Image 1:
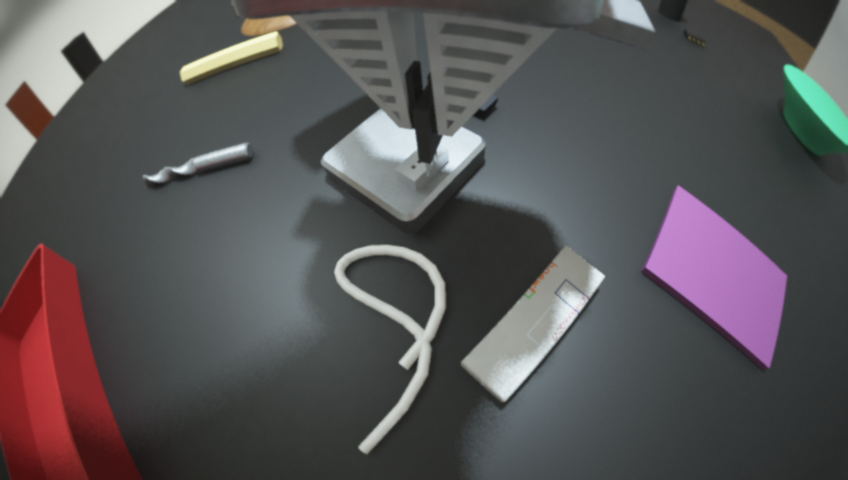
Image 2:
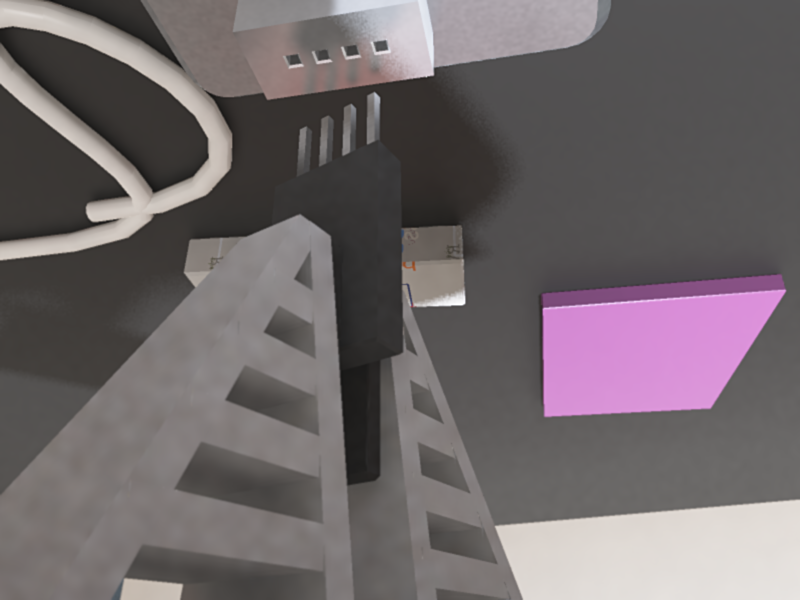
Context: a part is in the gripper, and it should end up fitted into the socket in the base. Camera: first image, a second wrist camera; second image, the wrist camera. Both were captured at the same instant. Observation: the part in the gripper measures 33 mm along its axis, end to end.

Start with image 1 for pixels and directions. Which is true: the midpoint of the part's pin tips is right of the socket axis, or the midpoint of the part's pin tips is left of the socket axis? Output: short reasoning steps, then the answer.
Tip at (432,165), socket at (422,158)
Gap along the axis ≈ 2.3 mm
Pushed straight in, it lands at (433,169)
Its miss has a component of 9.7 px right
Scale that way ≈ 2.52 px/mm
Offset = 9.7 / 2.52 = 3.8 mm
=> Right
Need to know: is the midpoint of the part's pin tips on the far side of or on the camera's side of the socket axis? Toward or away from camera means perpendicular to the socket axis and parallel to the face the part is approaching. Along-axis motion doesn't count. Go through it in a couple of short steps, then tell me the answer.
Image 1: tip at (432,165), socket at (422,158)
Image 2: tip at (338,114), socket at (336,54)
Let g be the gap along the axis, d the offset away from image 1's camera, and s the offset to the right in image 1
s ≈ 3.8 mm
In image 1 it looks -3.1 mm out along the axis: 0.67 g + 0.74 d - 0.02 s = -3.1
In image 2 it looks 6.9 mm out along the axis: 0.68 g - 0.66 d + 0.32 s = 6.9
Solving: g = 2.3 mm, d = -6.2 mm
=> Camera's side
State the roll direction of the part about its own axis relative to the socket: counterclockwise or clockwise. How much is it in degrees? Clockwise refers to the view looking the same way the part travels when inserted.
Counterclockwise, 22°
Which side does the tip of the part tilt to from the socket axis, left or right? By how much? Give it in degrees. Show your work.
Tip at (432,165)
30 mm back along its center line: (427,104)
If it were straight, that would be at (426,105)
The difference has a component of 1.4 px right
At about 3.13 px/mm, that's 1.4 / 3.13 = 0.4 mm
Its back end leans asin(0.4 / 30) = 1° that way, so its tip points left
=> Left, 1°
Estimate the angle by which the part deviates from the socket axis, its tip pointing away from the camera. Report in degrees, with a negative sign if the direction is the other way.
-1
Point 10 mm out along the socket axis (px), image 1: (419,141)
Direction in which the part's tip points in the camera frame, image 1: [0.08, 0.49, 0.87]
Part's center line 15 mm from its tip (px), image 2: (334,213)
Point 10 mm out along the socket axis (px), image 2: (331,120)
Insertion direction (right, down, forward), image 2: [0.01, -0.88, 0.47]
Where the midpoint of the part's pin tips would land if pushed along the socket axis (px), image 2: (339,99)
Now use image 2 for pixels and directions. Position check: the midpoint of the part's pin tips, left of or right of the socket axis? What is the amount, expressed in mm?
Right, 0.8 mm
